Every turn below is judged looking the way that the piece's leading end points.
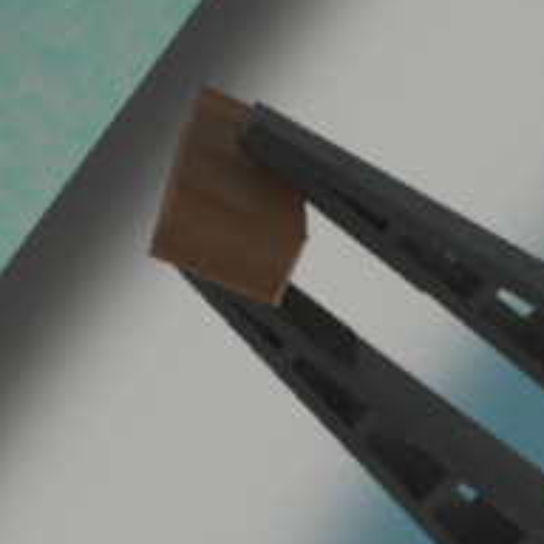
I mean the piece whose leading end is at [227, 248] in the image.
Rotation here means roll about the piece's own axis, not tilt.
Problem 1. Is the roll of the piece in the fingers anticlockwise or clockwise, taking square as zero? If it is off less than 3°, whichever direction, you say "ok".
clockwise
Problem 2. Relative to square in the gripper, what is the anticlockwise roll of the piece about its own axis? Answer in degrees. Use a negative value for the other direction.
-16
